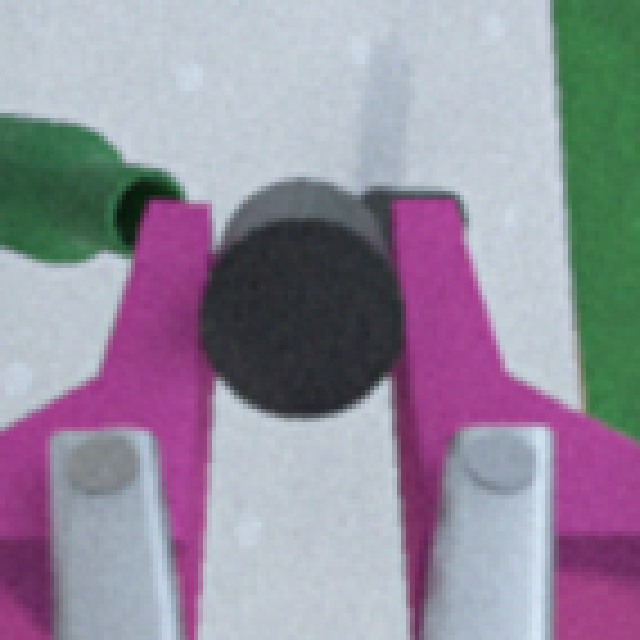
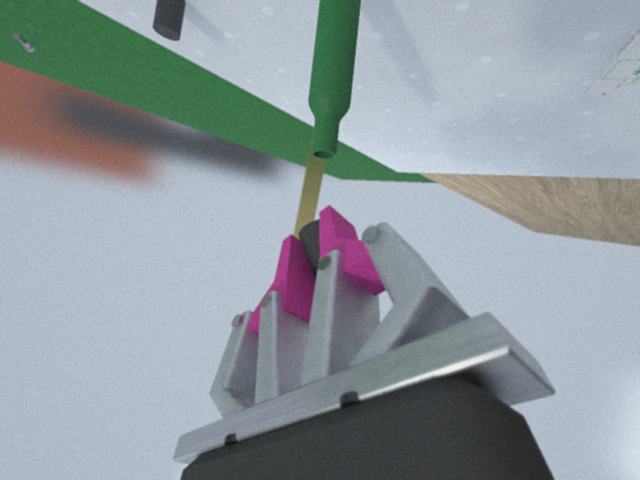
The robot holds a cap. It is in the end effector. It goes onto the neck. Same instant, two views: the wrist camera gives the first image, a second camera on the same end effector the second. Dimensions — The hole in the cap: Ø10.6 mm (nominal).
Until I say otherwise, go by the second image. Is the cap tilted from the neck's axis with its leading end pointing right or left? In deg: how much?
25.6° left
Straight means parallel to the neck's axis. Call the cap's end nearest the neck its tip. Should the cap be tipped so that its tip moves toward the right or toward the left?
Its tip should move toward the right.
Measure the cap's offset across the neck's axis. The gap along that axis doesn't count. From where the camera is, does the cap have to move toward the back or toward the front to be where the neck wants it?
back
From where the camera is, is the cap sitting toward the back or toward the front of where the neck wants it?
front
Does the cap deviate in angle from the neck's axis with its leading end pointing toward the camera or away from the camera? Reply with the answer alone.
away
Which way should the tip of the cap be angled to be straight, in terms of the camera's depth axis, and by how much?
Toward the camera, 23.3°
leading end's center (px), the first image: [301, 261]
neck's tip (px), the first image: [148, 215]
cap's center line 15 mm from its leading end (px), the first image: [302, 300]
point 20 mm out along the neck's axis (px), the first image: [248, 239]
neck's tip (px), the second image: [323, 155]
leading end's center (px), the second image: [315, 228]
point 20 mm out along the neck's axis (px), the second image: [318, 204]
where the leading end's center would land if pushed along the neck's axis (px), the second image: [324, 154]
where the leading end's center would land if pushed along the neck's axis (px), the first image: [144, 221]
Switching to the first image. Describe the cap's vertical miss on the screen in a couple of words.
Too far down
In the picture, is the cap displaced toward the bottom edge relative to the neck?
Yes
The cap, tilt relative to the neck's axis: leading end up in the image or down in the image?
up
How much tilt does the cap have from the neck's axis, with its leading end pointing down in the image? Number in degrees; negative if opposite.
-10.7
